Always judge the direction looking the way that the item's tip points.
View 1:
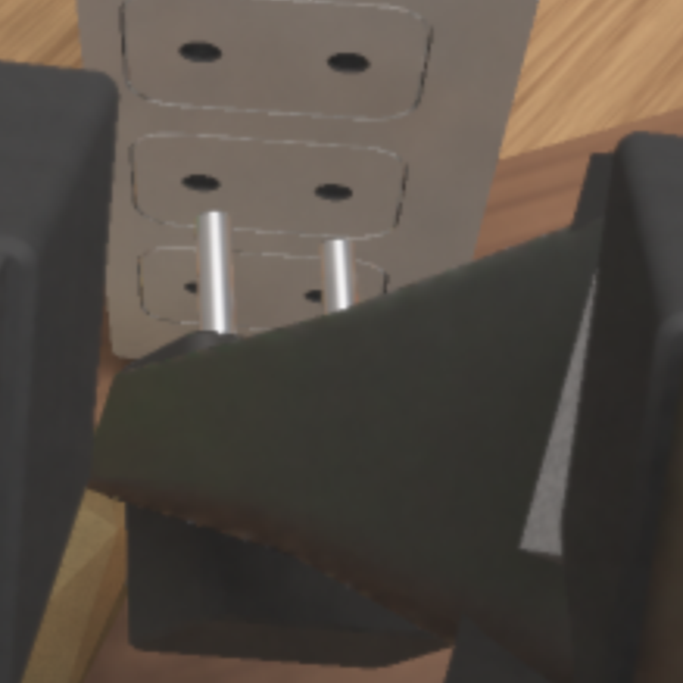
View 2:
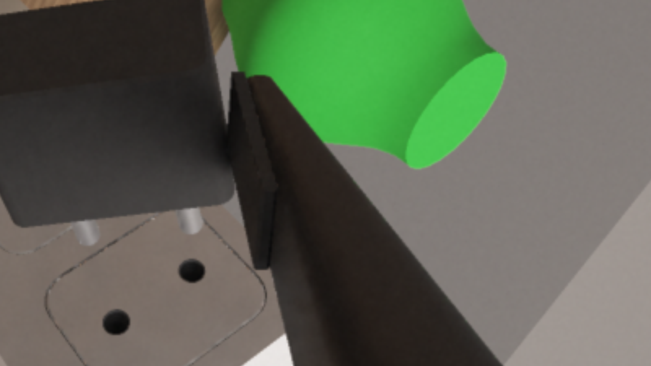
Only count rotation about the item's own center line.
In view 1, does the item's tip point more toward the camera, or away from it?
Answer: Away
